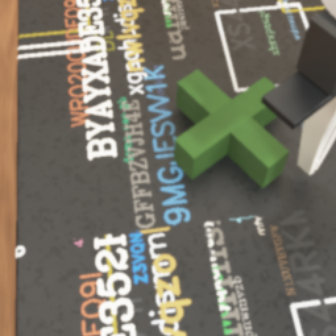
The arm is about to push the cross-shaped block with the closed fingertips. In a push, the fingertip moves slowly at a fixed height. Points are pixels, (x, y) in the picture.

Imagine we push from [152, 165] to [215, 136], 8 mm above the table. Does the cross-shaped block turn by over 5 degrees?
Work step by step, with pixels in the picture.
In the picture, it goes mostly right.
The center of mass is at [229, 127]. Projected to the push's height, it's at [228, 131].
The push's line passes through the center of mass.
Pushing right, through the center of mass, slides it with almost no turn.
Answer: No
